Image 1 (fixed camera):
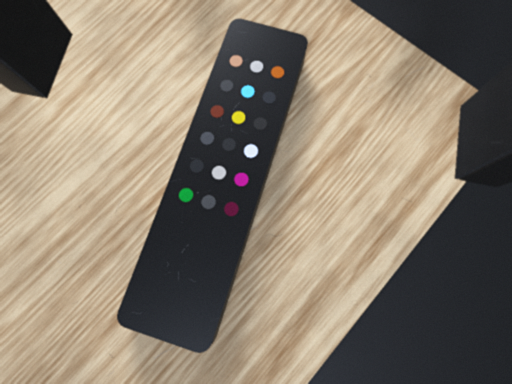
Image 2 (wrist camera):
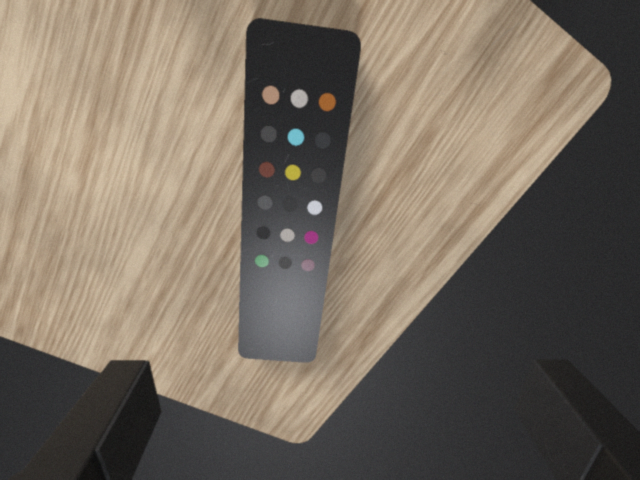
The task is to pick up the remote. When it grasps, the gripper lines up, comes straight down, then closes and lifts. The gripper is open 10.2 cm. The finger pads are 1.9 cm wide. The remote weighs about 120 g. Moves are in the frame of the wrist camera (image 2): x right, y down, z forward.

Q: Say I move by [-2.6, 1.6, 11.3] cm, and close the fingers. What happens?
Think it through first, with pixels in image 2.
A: Open fingertips: [200, 334] and [371, 334]
Their height above the table: 1.2 cm
Way in: clear.
The fingers overlap it by 0.6 cm from their tips.
Width at the pads: 4.6 cm
Once gripped, the pads press on it head-on.
Weight: about 120 g
Center of mass: [289, 220], 7.3 cm horizontally from the middle of where it's gripped
The pads can hold that.
Answer: It's held firmly, and lifts cleanly.
